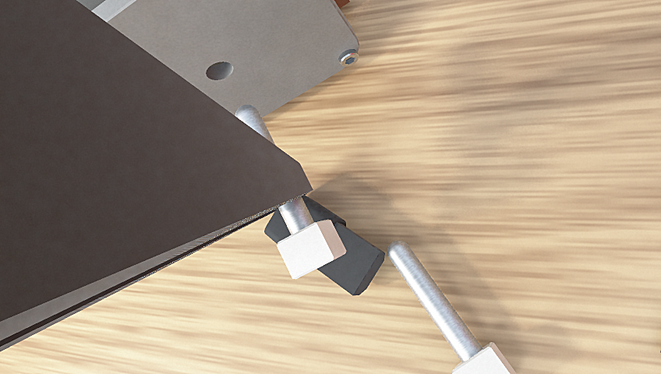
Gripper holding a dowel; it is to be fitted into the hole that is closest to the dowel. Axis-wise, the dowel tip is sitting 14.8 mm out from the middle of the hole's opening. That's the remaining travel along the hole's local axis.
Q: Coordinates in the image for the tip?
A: (242,106)
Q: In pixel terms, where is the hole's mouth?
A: (219,71)
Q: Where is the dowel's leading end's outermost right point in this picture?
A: (247,104)
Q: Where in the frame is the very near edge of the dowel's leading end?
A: (241,104)
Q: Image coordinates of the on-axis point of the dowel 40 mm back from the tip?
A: (309,241)
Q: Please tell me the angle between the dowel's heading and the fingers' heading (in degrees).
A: 90 degrees
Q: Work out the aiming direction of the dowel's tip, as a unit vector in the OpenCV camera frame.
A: [-0.45, -0.88, 0.13]
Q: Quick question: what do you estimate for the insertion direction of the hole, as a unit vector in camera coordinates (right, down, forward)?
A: [-0.36, -0.87, 0.34]
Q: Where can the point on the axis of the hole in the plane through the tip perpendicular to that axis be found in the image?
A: (235,114)
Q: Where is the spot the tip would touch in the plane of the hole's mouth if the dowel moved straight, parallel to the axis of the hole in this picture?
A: (226,63)
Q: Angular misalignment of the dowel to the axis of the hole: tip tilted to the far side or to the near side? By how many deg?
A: Near side, 11 degrees
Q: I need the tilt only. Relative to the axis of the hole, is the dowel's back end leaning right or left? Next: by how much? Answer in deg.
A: Right, 6 degrees
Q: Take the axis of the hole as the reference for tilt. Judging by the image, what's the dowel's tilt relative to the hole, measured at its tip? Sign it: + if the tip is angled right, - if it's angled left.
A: -6°
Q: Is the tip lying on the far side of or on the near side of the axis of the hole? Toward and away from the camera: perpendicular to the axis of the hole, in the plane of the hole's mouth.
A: Near side
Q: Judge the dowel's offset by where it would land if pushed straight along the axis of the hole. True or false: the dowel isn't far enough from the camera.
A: True
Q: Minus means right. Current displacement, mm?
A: -2.5 mm
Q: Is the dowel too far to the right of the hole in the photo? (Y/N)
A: Y
